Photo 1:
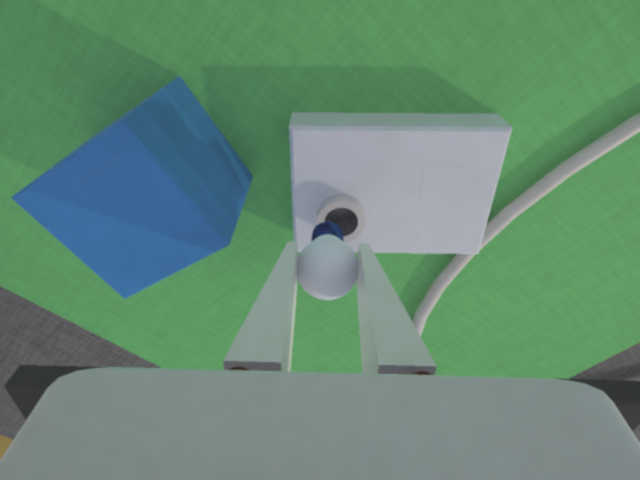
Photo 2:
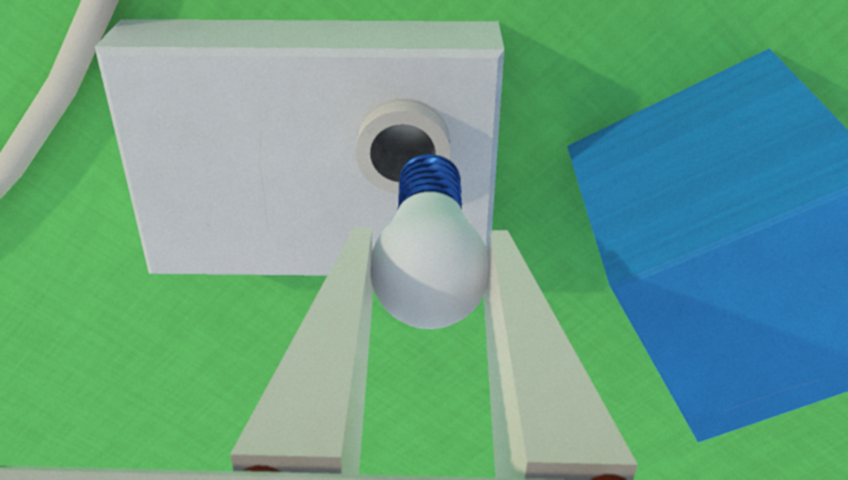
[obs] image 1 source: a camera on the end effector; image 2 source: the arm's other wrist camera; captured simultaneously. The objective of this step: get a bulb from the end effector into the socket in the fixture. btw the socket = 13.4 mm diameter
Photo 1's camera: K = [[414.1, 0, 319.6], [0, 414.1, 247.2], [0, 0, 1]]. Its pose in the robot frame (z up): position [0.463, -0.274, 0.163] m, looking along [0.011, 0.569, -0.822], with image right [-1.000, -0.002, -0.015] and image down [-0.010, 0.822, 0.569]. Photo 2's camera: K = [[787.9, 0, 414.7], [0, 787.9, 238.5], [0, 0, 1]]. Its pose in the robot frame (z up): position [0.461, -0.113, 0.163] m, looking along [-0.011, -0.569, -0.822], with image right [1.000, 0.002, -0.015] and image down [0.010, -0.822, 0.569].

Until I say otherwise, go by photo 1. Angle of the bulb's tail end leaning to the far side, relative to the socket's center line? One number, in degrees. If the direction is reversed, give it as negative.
-7.5
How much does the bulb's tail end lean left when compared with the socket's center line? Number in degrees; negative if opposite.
-0.3
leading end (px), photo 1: x=327, y=235
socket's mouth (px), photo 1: x=341, y=222
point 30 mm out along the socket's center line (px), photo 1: x=343, y=269
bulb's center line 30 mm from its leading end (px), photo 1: x=327, y=276
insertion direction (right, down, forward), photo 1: [0.01, -0.57, 0.82]
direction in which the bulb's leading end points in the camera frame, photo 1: [0.01, -0.46, 0.89]
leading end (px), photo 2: x=430, y=177
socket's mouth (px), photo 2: x=402, y=154
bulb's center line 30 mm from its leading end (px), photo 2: x=429, y=290
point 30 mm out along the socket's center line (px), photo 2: x=397, y=238
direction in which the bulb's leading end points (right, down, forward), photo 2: [0.01, -0.67, 0.74]
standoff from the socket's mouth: 9.3 mm
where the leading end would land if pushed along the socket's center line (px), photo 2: x=429, y=154
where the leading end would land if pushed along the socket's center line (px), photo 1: x=327, y=222
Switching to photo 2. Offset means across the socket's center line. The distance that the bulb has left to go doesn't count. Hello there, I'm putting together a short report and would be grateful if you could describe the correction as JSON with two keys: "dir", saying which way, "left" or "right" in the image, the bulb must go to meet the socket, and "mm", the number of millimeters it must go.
{"dir": "left", "mm": 5.5}
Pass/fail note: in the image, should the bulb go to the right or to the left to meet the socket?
To the left
